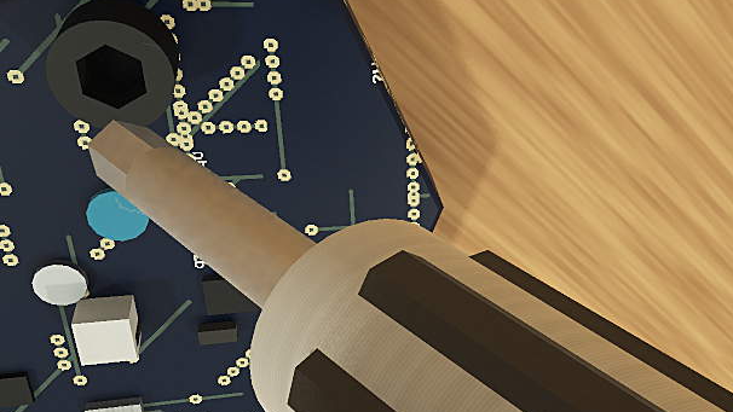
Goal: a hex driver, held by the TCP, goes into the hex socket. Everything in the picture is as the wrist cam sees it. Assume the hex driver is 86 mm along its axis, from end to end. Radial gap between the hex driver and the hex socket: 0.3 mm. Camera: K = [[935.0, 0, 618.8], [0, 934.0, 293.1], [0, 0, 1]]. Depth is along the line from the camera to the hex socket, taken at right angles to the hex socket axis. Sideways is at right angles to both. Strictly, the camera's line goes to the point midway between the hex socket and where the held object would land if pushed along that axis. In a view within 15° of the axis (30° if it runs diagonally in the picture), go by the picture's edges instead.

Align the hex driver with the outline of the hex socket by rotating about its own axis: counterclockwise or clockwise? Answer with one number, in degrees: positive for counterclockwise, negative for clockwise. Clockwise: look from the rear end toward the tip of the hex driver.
-4

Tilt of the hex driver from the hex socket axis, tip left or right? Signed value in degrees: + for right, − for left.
-25

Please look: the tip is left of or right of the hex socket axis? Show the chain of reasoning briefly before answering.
Tip at (120, 149), hex socket at (111, 77)
Gap along the axis ≈ 16.8 mm
Pushed straight in, it lands at (135, 95)
Its miss has a component of 27.4 px right
Scale that way ≈ 9.54 px/mm
Offset = 27.4 / 9.54 = 2.9 mm
=> right

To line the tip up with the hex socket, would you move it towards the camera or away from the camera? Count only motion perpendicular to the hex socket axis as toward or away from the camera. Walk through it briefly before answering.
Tip at (120, 149), hex socket at (111, 77)
Gap along the axis ≈ 16.8 mm
Pushed straight in, it lands at (135, 95)
Its miss has a component of 9.8 px away from the camera
Scale that way ≈ 7.74 px/mm
Offset = 9.8 / 7.74 = 1.3 mm
=> towards
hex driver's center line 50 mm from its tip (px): (396, 355)
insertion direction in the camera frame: [-0.32, -0.52, 0.79]
